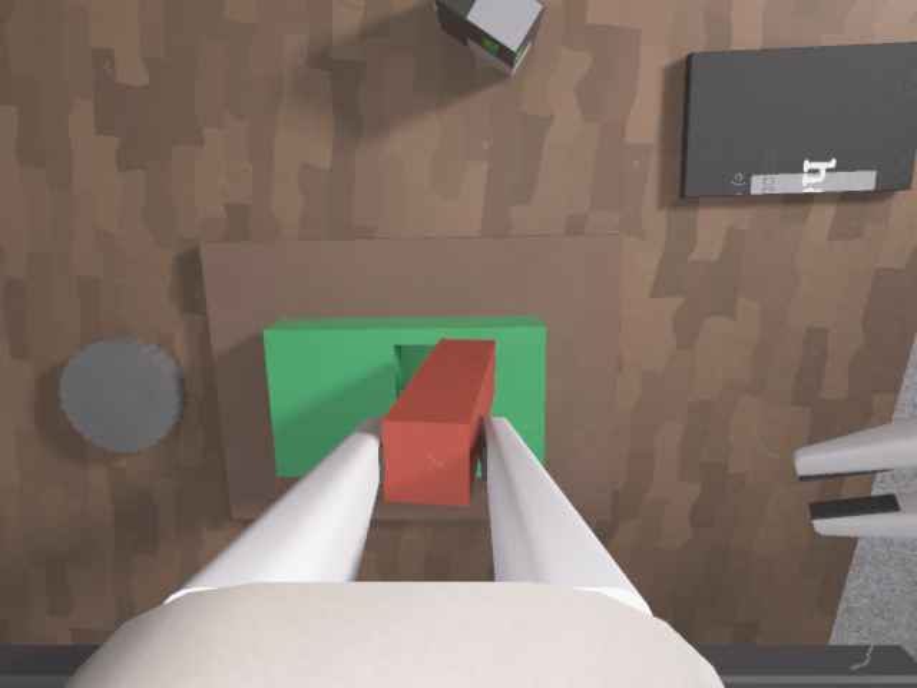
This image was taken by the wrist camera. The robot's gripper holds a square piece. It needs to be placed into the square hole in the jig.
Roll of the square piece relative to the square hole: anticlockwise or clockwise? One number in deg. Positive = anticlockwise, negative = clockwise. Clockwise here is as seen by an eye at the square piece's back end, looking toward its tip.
-1
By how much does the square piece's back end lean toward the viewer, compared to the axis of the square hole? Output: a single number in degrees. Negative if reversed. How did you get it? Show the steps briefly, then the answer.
If it were straight, the square piece would be seen about 15° from end-on
It's seen about 16° from end-on
Its back end leans 16 - 15 = 1° away from the viewer, so its tip points toward the viewer
So: -1
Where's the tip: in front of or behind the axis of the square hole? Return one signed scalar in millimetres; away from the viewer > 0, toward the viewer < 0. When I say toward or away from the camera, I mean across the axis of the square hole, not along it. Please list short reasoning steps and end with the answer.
Tip at (468, 365), square hole at (423, 372)
Gap along the axis ≈ 12.8 mm
Pushed straight in, it lands at (469, 358)
Its miss has a component of 25.4 px toward the viewer
Scale that way ≈ 2.32 px/mm
Offset = 25.4 / 2.32 = 10.9 mm
So: -10.9
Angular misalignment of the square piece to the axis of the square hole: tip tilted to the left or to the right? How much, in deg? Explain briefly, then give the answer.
Tip at (468, 365)
50 mm back along its center line: (450, 407)
If it were straight, that would be at (463, 406)
The difference has a component of 12.4 px to the left
At about 3.19 px/mm, that's 12.4 / 3.19 = 3.9 mm
Its back end leans asin(3.9 / 50) = 4° that way, so its tip points to the right
So: 4° right
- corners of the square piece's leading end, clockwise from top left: (440, 338), (495, 339), (495, 393), (441, 391)
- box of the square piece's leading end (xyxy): [440, 338, 495, 393]
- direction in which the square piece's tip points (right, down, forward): [0.13, -0.24, 0.96]
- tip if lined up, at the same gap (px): (420, 380)
